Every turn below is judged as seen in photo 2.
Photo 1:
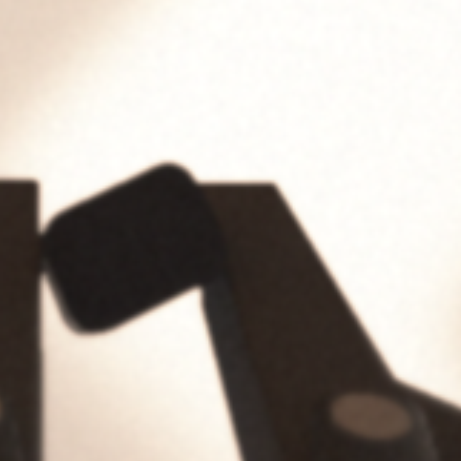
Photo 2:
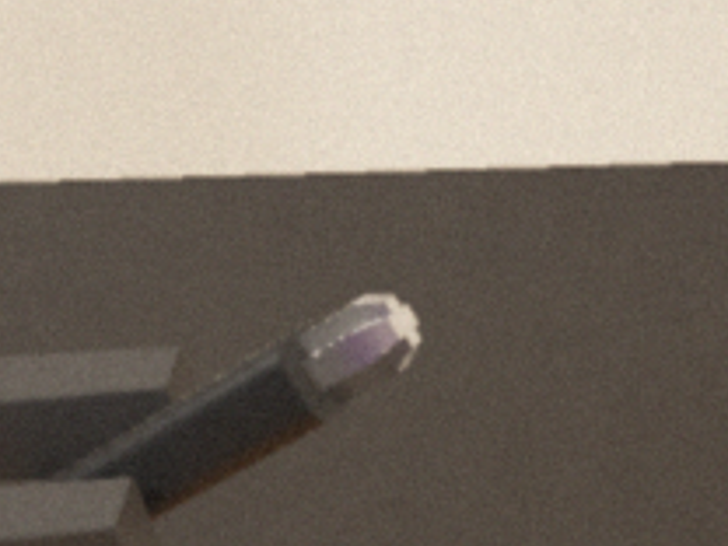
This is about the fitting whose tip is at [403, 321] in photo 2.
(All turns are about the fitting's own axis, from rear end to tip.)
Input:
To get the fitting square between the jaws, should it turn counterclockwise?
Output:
yes
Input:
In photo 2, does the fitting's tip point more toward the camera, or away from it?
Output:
toward
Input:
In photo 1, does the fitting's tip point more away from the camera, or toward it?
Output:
away
